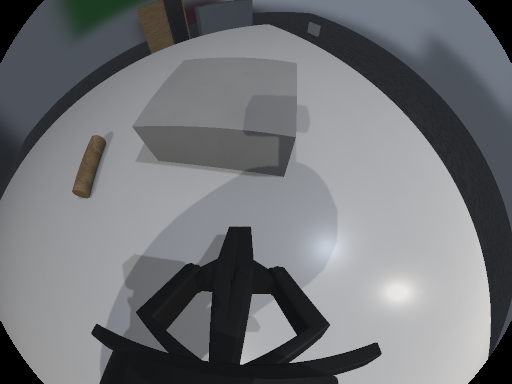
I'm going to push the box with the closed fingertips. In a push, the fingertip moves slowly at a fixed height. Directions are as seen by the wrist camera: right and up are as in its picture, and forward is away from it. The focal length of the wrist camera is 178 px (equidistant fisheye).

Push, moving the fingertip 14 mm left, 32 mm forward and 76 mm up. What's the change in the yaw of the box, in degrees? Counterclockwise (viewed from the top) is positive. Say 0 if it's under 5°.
0

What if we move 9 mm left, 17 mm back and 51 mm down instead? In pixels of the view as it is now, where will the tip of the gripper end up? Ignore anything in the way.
[227, 309]

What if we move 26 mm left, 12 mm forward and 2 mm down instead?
[207, 232]

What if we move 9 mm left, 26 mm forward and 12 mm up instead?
[231, 211]

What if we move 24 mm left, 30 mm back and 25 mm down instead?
[195, 285]

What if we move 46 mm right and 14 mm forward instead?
[302, 228]
